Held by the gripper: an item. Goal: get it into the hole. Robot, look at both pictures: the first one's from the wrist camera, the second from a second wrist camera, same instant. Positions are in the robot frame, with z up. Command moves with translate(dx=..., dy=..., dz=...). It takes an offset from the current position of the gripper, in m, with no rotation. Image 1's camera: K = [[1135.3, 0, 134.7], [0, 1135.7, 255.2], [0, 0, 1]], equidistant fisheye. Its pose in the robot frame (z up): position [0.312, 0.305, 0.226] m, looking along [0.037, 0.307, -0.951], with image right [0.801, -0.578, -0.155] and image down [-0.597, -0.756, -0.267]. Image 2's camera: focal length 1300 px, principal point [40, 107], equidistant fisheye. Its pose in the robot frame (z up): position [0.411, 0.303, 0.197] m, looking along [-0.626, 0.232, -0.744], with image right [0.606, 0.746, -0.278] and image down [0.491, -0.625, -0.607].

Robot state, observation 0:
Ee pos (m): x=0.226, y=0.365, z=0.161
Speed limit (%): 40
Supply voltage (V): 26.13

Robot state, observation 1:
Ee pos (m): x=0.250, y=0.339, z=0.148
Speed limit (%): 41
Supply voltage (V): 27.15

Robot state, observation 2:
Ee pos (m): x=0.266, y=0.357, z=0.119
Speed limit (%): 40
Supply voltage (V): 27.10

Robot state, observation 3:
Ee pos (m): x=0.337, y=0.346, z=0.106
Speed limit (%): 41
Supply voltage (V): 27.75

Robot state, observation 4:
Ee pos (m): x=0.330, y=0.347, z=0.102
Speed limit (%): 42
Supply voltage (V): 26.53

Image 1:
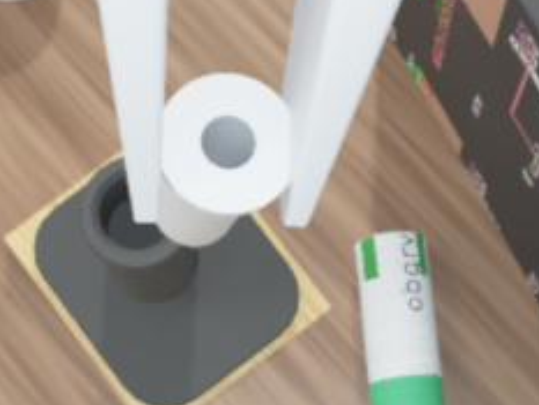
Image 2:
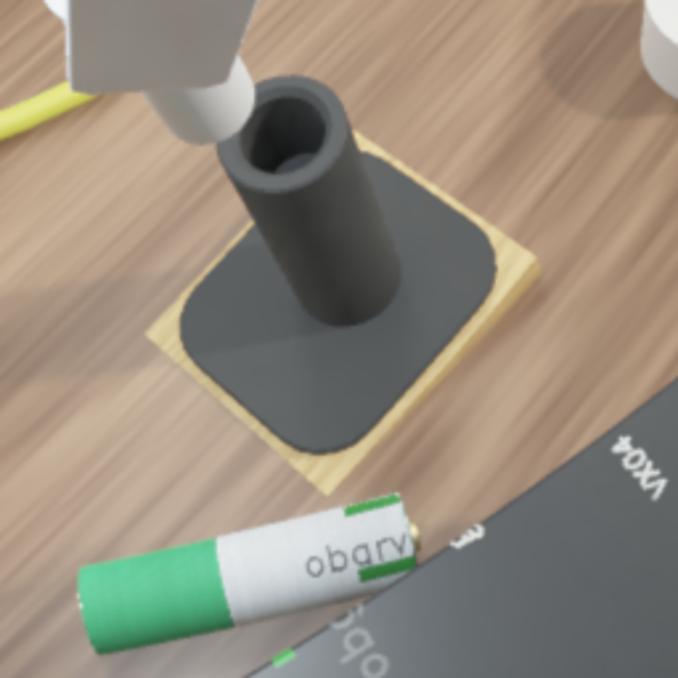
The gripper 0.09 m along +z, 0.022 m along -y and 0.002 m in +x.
translate(dx=0.002, dy=-0.022, dz=0.090)

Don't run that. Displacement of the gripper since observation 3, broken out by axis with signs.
x=-0.007, y=0.001, z=-0.004

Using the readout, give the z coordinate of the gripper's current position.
0.102 m
